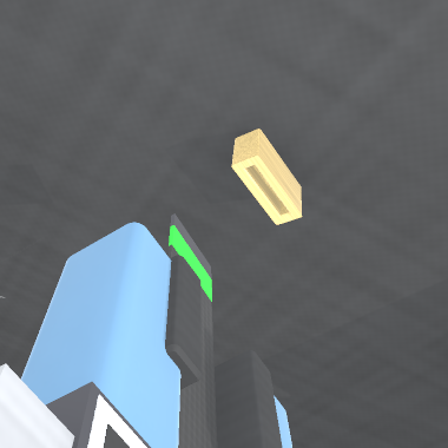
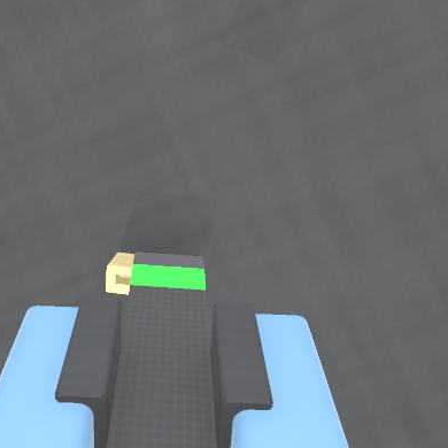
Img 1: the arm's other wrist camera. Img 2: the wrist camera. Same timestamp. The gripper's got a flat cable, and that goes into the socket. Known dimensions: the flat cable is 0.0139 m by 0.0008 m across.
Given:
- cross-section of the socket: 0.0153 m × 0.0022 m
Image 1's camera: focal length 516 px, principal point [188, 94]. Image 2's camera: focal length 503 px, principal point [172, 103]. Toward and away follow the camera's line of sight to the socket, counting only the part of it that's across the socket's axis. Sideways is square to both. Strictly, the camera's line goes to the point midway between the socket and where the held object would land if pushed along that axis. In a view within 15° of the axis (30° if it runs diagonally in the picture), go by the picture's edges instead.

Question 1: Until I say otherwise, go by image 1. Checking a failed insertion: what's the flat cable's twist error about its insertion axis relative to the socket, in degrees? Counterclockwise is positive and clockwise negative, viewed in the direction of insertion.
-2°
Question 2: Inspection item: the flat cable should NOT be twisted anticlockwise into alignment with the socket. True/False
False
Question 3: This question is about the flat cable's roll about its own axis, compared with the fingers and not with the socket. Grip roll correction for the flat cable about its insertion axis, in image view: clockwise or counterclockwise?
counterclockwise
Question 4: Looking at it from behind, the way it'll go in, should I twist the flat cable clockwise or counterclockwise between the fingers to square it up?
counterclockwise
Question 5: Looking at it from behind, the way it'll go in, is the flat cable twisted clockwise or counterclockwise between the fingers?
clockwise
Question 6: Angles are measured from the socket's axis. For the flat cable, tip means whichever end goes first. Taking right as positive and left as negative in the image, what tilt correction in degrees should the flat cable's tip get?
7°
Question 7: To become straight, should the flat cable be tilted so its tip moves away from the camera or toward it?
It should be tilted so its tip moves toward the camera.
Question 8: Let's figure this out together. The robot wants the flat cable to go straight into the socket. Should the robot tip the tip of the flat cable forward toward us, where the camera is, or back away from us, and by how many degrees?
Forward toward us, 16 degrees.
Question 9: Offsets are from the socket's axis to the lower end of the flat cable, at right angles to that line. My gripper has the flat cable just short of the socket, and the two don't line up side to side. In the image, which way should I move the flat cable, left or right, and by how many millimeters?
Right, 14 mm
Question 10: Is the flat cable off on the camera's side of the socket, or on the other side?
the other side
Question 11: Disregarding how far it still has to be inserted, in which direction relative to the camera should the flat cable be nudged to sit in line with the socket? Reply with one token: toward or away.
toward
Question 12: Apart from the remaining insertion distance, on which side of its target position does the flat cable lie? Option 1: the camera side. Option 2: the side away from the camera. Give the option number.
2
